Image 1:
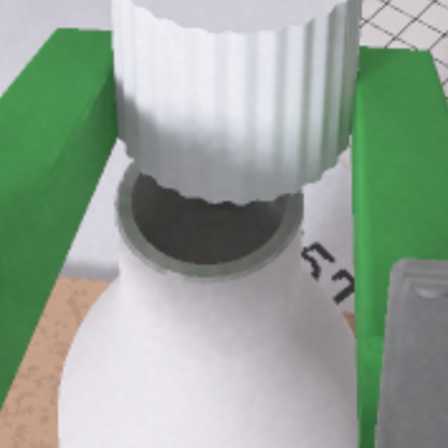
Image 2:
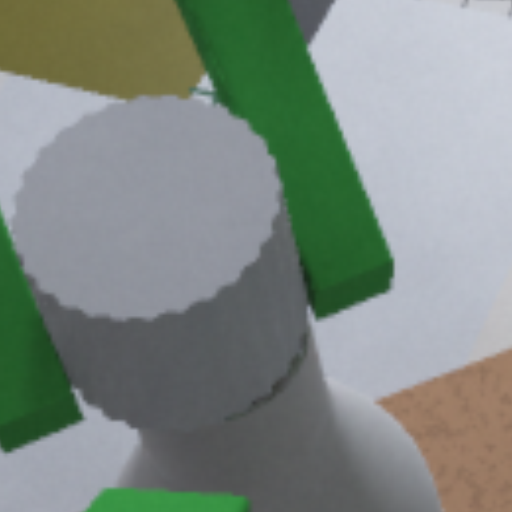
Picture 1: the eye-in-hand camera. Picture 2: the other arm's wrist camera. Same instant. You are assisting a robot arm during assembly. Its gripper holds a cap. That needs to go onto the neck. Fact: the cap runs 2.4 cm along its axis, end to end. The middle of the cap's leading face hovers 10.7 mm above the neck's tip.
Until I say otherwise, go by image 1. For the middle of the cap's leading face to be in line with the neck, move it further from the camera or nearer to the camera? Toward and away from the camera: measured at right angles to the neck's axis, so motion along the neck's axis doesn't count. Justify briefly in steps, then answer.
Image 1: bottom at [235, 114], neck at [209, 197]
Image 2: bottom at [183, 320], neck at [211, 338]
Let g be the gap along the axis, d the offset away from image 1's camera, and s the offset to the right in image 1
s ≈ 3.5 mm
In image 1 it looks 9.7 mm out along the axis: 0.63 g + 0.78 d - 0.01 s = 9.7
In image 2 it looks 3.1 mm out along the axis: 0.62 g - 0.76 d - 0.17 s = 3.1
Solving: g = 10.7 mm, d = 3.9 mm
=> Nearer
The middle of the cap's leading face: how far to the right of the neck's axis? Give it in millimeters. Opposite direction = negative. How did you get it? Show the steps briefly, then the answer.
Bottom at [235, 114], neck at [209, 197]
Gap along the axis ≈ 10.7 mm
Pushed straight on, it lands at [235, 172]
Its miss has a component of 26.7 px to the right
Scale that way ≈ 7.73 px/mm
Offset = 26.7 / 7.73 = 3.5 mm
=> 3.5
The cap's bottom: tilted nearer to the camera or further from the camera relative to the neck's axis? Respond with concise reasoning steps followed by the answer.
Bottom at [235, 114]
10 mm back along its center line: [236, 51]
If it were straight, that would be at [235, 56]
The difference has a component of 5.6 px further from the camera
At about 5.9 px/mm, that's 5.6 / 5.9 = 0.9 mm
Its top leans asin(0.9 / 10) = 5° that way, so its bottom points nearer to the camera
=> Nearer
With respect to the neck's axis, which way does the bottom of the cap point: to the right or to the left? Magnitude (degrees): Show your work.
Bottom at [235, 114]
10 mm back along its center line: [236, 51]
If it were straight, that would be at [235, 56]
The difference has a component of 1.3 px to the right
At about 8.23 px/mm, that's 1.3 / 8.23 = 0.2 mm
Its top leans asin(0.2 / 10) = 1° that way, so its bottom points to the left
=> 1° left
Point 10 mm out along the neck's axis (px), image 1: [208, 142]
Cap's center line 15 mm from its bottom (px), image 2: [160, 249]
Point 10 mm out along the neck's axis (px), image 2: [196, 288]
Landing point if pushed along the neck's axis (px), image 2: [200, 373]
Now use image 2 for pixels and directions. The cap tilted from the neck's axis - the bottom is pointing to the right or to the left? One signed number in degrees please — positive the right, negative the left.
0
